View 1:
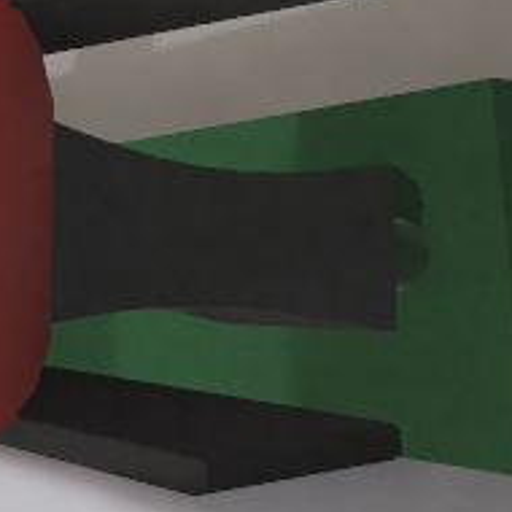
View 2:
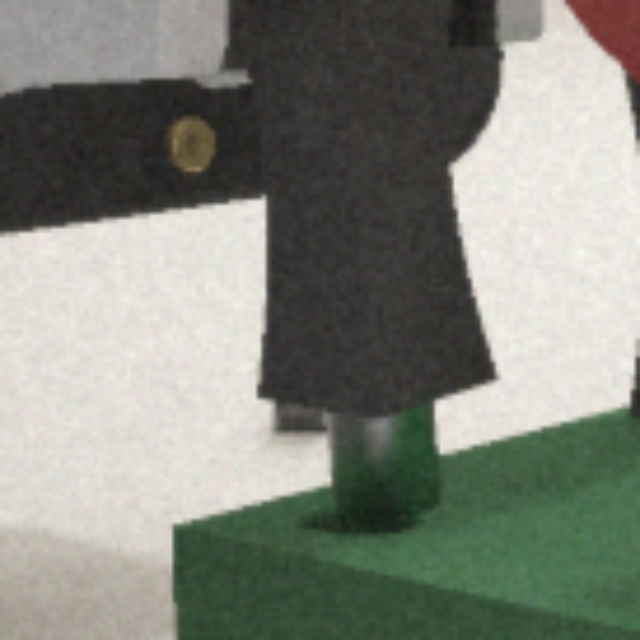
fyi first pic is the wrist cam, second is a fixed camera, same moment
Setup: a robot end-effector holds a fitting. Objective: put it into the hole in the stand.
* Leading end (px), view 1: [371, 255]
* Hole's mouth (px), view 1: [358, 208]
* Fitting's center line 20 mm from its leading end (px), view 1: [213, 243]
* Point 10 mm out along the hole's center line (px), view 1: [283, 209]
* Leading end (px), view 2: [388, 503]
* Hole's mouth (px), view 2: [358, 520]
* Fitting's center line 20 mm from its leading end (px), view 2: [364, 251]
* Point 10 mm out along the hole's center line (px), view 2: [353, 390]
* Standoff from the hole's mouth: 0 mm
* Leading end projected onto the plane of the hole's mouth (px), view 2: [388, 508]
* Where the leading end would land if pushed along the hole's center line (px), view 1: [374, 255]

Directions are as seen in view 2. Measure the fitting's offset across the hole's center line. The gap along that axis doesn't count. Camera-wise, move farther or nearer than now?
Nearer

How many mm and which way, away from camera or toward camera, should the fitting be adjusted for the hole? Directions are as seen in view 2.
4 mm toward the camera.

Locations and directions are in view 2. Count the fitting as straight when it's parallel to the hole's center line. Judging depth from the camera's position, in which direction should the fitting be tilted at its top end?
Away from the camera's position

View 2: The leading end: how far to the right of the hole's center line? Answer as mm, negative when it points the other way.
+2

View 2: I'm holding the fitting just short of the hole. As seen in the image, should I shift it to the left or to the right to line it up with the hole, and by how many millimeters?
To the left, 2 mm

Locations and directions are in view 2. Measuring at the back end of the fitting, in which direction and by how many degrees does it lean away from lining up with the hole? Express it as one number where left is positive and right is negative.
+3°

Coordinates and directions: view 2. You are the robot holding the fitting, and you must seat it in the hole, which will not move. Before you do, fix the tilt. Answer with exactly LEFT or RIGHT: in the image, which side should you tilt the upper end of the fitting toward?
RIGHT

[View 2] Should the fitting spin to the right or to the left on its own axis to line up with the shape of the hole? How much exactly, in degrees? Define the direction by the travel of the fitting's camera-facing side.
Right, 2°

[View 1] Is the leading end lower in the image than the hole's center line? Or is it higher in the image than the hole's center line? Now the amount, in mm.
Lower, 4 mm

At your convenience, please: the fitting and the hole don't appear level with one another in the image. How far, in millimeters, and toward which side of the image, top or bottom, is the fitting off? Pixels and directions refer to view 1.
Toward the bottom, 4 mm
